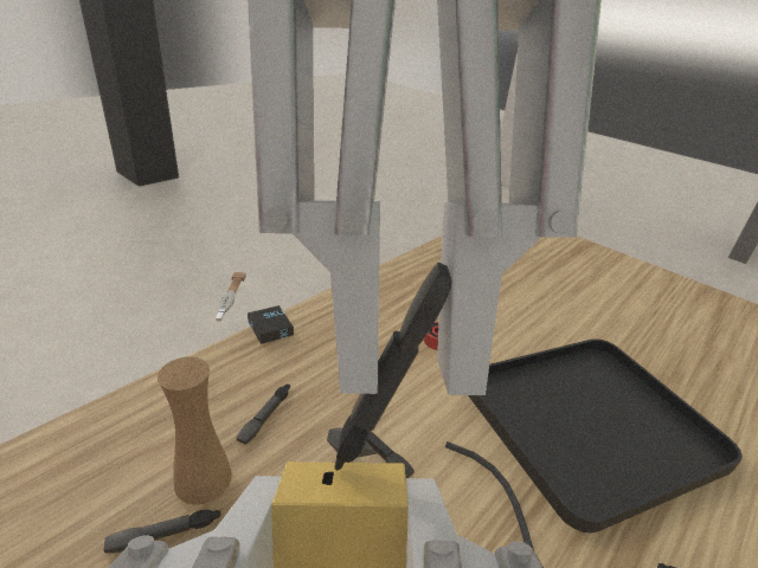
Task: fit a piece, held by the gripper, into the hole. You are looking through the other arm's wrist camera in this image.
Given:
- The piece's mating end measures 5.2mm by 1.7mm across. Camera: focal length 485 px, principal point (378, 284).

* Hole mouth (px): (328, 478)
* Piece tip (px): (336, 466)
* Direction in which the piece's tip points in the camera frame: [-0.41, 0.83, 0.38]
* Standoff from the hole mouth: 1.6 mm
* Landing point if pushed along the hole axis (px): (336, 471)
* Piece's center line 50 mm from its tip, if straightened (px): (335, 279)
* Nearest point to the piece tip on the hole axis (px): (327, 472)
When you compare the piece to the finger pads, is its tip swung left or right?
Left
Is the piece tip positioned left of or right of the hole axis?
Right
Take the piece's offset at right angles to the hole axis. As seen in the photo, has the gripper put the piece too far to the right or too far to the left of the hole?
It has put it too far to the right.
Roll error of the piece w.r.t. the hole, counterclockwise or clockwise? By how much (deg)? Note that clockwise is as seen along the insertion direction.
0 deg
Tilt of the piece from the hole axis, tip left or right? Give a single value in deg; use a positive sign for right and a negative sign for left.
-22
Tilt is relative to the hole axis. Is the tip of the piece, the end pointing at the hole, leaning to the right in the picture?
No
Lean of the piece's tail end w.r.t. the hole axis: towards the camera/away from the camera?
Towards
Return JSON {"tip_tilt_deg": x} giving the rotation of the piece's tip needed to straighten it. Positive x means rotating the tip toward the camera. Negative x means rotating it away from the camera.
{"tip_tilt_deg": 16}
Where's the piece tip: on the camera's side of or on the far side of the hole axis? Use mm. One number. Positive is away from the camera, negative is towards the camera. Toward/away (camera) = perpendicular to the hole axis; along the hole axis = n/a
+2.9
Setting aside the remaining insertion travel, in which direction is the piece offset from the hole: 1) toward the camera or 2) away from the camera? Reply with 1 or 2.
2
